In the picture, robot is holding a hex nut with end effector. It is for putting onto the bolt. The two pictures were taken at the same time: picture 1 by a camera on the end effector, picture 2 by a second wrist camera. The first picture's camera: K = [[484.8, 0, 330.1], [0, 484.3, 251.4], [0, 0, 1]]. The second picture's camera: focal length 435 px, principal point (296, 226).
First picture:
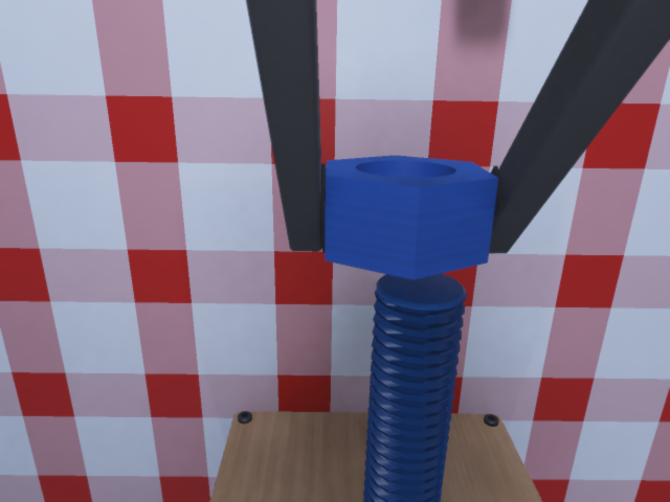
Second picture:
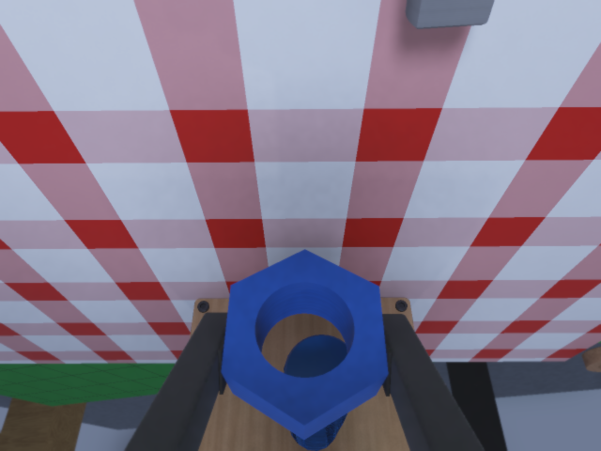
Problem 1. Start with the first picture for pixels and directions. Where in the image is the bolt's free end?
(420, 285)
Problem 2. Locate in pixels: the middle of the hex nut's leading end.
(400, 247)
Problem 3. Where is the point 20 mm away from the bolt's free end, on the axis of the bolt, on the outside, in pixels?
(427, 211)
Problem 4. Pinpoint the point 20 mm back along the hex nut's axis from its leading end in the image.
(405, 169)
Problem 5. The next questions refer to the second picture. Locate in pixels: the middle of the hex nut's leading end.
(304, 353)
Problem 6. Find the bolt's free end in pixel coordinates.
(322, 371)
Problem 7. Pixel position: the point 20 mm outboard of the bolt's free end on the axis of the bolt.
(326, 350)
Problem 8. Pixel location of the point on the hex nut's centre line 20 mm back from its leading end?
(304, 327)
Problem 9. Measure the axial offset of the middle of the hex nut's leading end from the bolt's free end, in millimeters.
9.6 mm
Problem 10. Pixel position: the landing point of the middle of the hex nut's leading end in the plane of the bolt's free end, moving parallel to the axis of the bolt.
(304, 363)
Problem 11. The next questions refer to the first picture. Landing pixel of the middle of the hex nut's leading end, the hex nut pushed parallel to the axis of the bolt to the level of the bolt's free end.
(397, 281)
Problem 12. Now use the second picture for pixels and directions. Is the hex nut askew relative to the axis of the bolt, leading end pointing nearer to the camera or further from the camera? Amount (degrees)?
Nearer, 1.0°
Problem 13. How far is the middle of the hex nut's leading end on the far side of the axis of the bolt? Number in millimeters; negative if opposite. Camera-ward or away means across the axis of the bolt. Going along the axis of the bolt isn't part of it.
1.7
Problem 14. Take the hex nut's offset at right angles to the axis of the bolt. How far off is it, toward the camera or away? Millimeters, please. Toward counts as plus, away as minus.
-1.7 mm
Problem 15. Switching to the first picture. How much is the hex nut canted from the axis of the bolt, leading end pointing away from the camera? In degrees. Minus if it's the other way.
-0.9
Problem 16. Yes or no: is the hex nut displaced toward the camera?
No
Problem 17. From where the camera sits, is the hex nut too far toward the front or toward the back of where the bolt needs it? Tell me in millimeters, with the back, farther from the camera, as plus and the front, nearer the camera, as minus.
+1.3 mm
